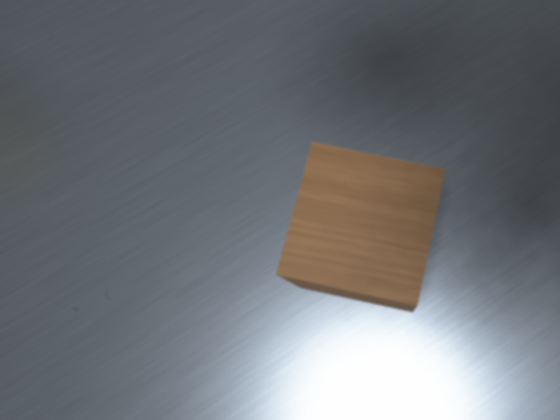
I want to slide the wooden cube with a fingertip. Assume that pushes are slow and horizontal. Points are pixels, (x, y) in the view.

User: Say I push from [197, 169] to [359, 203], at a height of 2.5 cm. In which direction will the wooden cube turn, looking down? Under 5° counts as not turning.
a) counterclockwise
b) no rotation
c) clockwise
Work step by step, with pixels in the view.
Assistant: In the view, it goes mostly right.
The center of mass is at [366, 233].
The push's line passes above the center of mass.
Pushing right, above the center of mass, turns it clockwise.
Answer: c
